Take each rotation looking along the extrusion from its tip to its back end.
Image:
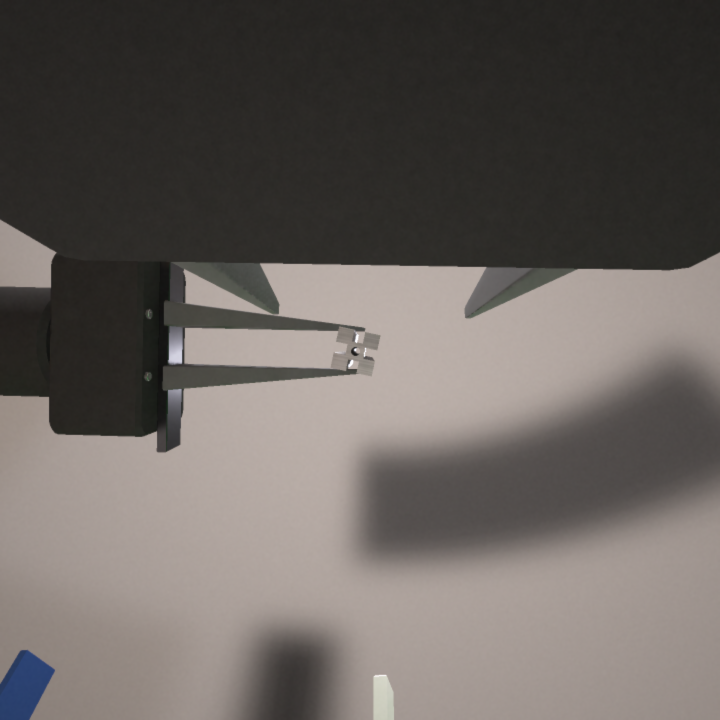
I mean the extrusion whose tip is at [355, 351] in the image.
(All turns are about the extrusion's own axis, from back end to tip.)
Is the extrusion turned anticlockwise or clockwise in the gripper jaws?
Clockwise
